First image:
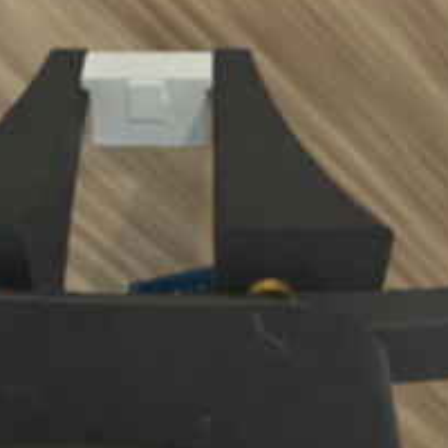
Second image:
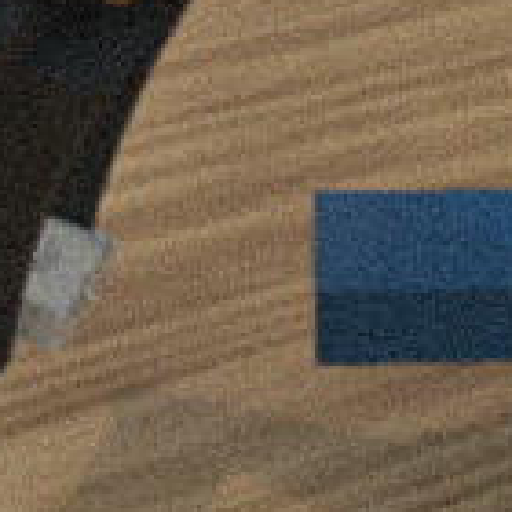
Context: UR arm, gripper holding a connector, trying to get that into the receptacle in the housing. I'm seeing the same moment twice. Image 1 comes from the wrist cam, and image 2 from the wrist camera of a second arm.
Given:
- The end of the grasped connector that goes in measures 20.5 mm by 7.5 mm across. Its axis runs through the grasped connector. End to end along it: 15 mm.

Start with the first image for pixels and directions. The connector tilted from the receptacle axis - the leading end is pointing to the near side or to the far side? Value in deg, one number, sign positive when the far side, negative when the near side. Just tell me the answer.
17.3
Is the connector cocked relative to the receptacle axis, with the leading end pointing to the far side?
Yes
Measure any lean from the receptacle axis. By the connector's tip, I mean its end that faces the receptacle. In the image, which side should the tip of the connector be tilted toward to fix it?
Right
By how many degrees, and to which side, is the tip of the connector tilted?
12.9° to the left
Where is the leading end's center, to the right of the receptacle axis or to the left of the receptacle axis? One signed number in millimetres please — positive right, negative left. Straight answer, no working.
4.2
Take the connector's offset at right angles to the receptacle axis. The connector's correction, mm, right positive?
-4.2 mm
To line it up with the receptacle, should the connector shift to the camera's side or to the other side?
the camera's side
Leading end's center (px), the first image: (151, 133)
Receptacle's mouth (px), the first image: (185, 288)
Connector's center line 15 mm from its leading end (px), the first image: (147, 65)
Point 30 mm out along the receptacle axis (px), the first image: (135, 158)
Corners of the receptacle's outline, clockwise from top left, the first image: (136, 287), (238, 264), (238, 289), (132, 312)
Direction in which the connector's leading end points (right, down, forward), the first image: [0.00, 0.85, 0.53]
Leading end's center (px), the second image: (87, 296)
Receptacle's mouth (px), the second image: (313, 276)
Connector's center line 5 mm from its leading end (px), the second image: (53, 284)
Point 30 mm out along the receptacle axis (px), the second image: (96, 280)
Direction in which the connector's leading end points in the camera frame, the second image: [0.94, 0.34, -0.02]
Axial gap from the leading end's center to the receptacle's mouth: 31.9 mm
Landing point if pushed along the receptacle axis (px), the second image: (314, 292)
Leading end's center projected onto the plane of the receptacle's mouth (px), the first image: (202, 271)
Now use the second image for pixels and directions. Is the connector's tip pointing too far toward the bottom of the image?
Yes
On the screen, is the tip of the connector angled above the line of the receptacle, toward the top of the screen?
No
